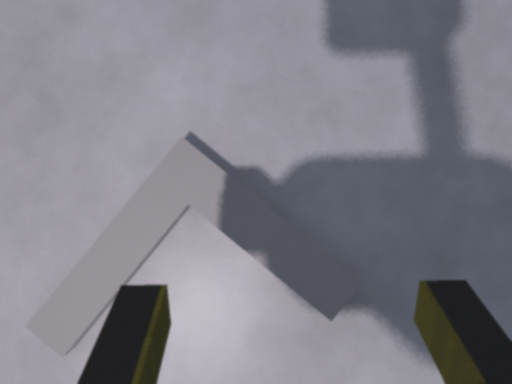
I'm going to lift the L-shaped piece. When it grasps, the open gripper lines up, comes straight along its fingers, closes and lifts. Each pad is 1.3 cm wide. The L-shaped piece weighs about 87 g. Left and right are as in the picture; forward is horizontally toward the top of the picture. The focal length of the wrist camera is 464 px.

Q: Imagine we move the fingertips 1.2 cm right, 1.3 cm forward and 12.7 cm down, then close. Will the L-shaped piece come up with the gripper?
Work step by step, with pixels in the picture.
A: Open fingertips: [234, 230] and [356, 228]
Their height above the table: 0.8 cm
Way in: a finger hits the L-shaped piece at [233, 241].
Answer: No.

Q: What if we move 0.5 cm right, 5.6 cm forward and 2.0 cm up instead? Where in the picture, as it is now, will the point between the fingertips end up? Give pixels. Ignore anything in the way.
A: [320, 78]

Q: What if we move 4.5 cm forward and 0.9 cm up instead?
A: [295, 131]

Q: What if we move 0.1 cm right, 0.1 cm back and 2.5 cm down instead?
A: [289, 288]

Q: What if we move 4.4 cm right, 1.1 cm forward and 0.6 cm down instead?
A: [444, 258]

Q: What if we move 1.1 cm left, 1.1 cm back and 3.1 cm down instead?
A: [253, 317]

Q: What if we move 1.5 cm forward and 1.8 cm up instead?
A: [298, 254]

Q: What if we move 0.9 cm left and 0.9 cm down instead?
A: [259, 295]

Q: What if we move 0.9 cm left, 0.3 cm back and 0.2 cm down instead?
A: [260, 312]
